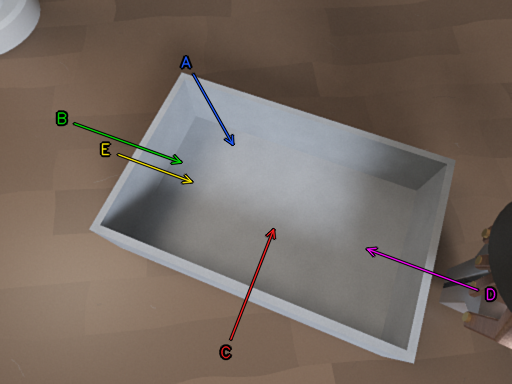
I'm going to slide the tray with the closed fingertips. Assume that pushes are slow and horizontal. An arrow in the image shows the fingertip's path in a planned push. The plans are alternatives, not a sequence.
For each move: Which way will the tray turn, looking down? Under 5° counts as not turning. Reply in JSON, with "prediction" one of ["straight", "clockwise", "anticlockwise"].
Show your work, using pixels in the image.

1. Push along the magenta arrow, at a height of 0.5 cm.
Center of mass: (276, 210)
Path: (477, 290) to (367, 249)
The line of the push goes through the center of mass.
That leaves almost no lever to turn it.
Answer: {"prediction": "straight"}

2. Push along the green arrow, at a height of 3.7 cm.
Center of mass: (276, 210)
Path: (74, 123) to (180, 162)
The line of the push goes through the center of mass.
That leaves almost no lever to turn it.
Answer: {"prediction": "straight"}
